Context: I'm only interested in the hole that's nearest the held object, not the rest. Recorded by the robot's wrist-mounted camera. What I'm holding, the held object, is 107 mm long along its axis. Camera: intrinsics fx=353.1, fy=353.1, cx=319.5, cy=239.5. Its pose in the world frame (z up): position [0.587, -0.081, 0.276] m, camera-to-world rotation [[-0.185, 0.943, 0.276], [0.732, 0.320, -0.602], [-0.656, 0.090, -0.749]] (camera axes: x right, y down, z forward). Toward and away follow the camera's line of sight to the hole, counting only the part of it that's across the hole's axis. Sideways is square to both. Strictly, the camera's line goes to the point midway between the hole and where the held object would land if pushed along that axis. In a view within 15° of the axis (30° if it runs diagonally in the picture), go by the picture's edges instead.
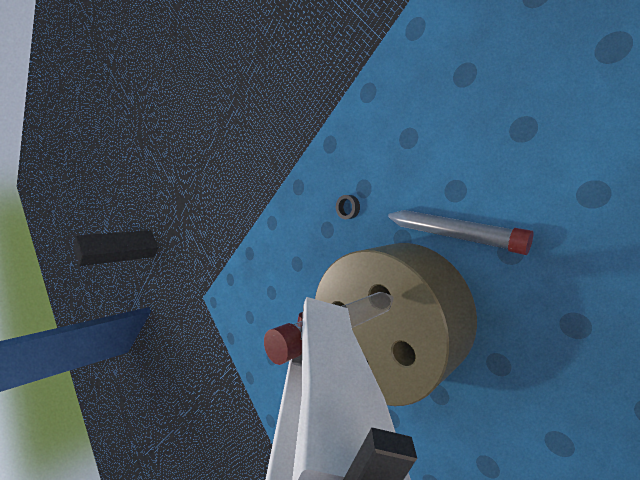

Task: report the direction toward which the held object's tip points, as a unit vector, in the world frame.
[0.00, 0.01, -1.00]
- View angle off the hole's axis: 35°
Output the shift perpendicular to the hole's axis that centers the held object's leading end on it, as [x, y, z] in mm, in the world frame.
[6.2, -11.9, 0.0]
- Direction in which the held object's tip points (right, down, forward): [0.66, -0.09, 0.75]
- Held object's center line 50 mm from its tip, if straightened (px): (348, 316)
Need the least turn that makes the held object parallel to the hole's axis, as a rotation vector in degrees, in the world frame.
[0, 0, 0]
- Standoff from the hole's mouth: 6 mm
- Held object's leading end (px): (391, 298)
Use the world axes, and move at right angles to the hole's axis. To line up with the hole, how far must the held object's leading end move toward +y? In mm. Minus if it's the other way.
-12
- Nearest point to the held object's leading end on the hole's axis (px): (375, 298)
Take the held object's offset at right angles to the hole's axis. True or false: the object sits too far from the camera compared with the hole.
False
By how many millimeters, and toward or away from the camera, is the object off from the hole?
13 mm toward the camera.
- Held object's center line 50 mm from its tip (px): (348, 316)
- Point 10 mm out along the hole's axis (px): (372, 300)
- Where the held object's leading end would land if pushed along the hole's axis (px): (395, 296)
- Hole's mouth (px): (379, 297)
